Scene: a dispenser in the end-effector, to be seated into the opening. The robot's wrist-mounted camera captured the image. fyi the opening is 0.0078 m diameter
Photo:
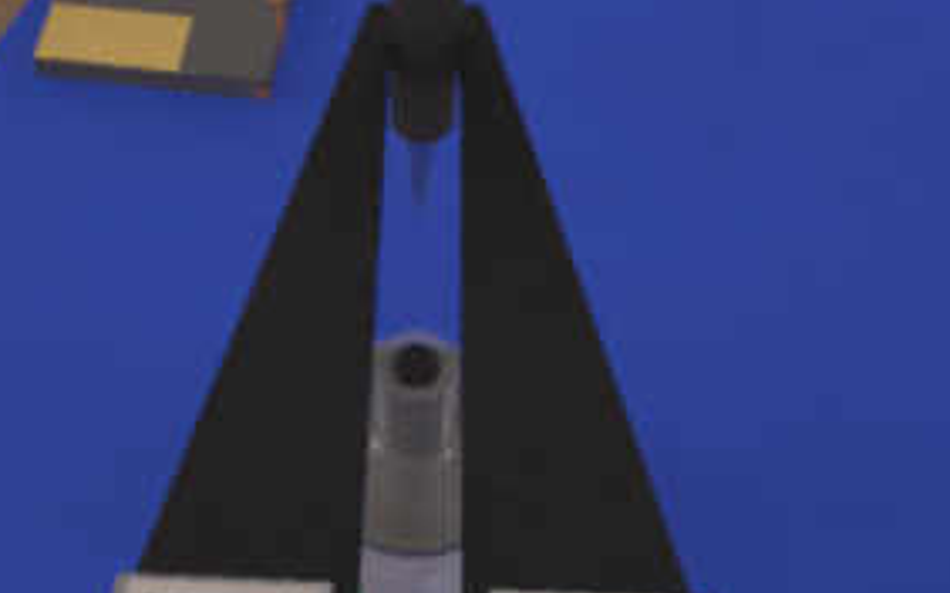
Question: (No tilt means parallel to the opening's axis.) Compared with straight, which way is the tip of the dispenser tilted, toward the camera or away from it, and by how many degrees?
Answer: Toward the camera, 3°

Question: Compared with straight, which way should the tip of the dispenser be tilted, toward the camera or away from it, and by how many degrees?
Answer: Away from the camera, 3°

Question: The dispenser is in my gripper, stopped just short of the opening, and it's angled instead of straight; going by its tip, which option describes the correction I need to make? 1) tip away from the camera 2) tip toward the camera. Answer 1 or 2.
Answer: 1

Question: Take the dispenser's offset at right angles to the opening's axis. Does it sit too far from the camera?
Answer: Yes.
